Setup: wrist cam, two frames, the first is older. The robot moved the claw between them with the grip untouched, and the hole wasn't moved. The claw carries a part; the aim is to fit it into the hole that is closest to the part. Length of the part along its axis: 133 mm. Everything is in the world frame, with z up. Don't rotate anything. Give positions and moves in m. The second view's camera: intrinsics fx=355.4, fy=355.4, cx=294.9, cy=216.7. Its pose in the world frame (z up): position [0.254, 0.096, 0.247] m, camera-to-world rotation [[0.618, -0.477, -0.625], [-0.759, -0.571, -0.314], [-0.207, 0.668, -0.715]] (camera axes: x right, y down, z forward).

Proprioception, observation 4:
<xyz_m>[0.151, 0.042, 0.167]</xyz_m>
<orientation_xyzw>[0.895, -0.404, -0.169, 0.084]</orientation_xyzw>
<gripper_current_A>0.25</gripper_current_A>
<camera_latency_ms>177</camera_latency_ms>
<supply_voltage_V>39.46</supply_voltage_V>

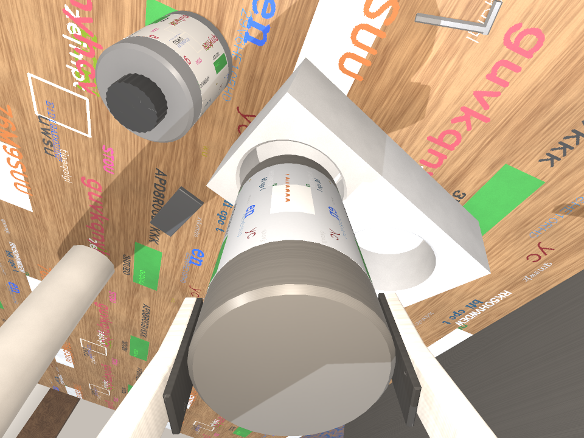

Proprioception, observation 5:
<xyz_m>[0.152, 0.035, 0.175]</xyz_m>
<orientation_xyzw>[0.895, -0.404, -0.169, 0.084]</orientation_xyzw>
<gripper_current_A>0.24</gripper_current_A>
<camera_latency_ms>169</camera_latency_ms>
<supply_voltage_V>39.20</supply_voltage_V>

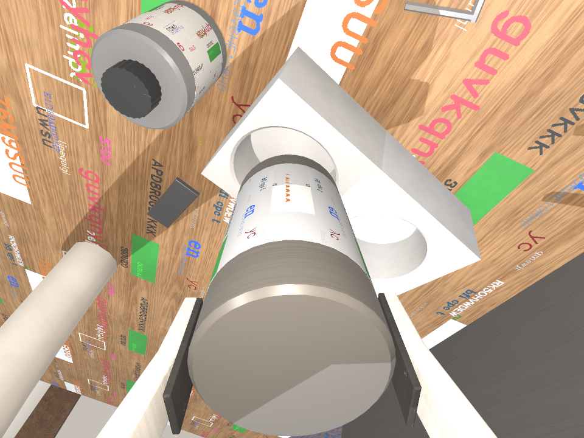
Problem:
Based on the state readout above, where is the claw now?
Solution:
[0.152, 0.035, 0.175]
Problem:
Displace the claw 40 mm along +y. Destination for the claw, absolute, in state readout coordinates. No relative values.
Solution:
[0.152, 0.075, 0.175]
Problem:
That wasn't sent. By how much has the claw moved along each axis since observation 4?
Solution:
[0.001, -0.007, 0.008]
